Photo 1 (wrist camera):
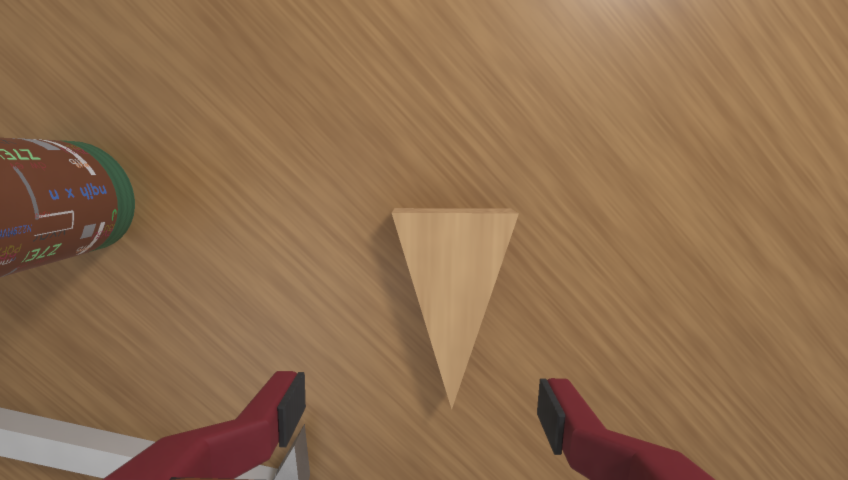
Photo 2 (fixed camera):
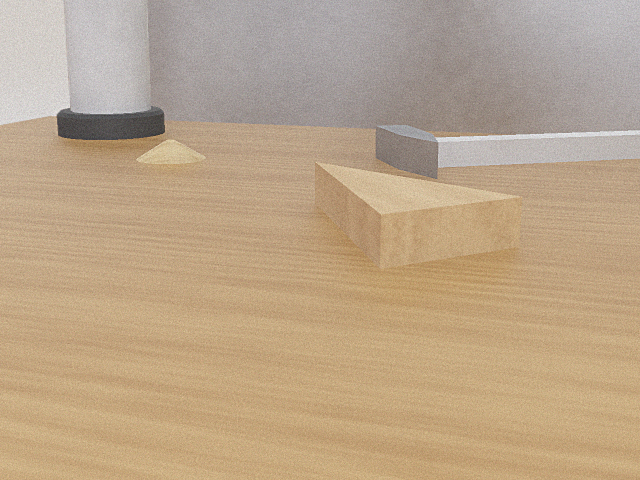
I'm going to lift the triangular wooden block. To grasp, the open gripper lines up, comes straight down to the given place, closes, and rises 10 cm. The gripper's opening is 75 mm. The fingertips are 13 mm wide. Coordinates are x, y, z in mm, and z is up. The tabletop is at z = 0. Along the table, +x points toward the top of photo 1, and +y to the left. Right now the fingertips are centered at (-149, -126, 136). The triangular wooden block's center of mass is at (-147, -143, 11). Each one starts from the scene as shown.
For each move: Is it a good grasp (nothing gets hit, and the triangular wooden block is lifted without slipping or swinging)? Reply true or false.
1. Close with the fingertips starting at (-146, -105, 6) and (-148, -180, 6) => true
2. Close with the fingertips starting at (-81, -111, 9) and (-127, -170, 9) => false
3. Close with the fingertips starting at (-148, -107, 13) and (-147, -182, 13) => true
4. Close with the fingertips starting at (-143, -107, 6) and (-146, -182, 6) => true
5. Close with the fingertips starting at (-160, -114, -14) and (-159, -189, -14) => false
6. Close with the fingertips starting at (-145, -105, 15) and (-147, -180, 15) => true
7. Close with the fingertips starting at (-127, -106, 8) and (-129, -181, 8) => true
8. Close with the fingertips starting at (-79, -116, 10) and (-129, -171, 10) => false
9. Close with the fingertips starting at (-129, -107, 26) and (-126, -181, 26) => false
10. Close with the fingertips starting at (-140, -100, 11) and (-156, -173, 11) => true
